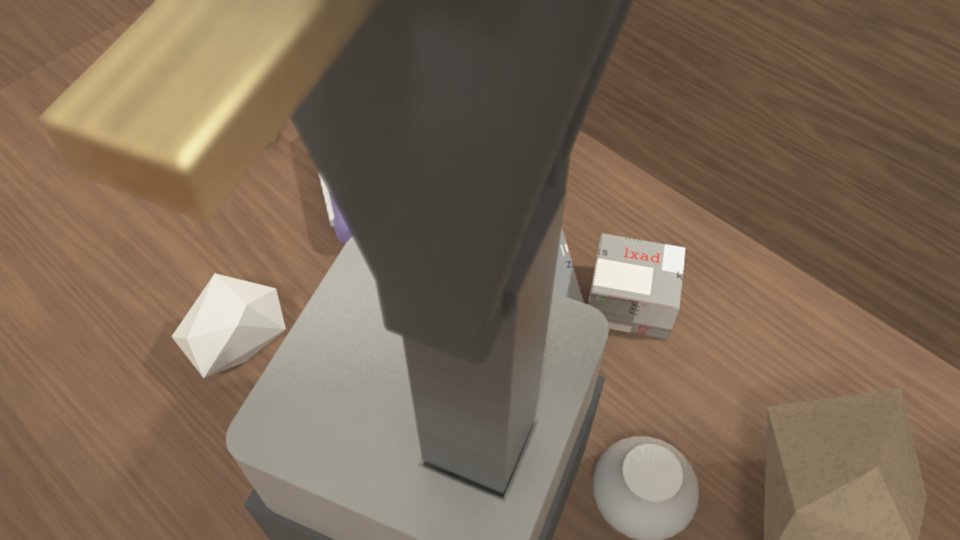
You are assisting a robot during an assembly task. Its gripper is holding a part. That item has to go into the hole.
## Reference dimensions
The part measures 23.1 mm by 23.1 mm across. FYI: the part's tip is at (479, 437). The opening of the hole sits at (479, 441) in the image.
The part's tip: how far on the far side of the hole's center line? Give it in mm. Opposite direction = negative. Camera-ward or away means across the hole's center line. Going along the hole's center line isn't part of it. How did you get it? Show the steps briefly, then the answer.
Bottom at (479, 437), hole at (479, 441)
Gap along the axis ≈ 3.0 mm
Pushed straight in, it lands at (479, 441)
Its miss has a component of 0.1 px towards the camera
Scale that way ≈ 3.5 px/mm
Offset = 0.1 / 3.5 = 0.0 mm
=> 0.0
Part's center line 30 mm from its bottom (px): (479, 388)
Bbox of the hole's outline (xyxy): [422, 390, 535, 497]
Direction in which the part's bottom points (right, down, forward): [0.00, 0.56, 0.83]
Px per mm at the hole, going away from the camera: 3.5
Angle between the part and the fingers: 0 deg
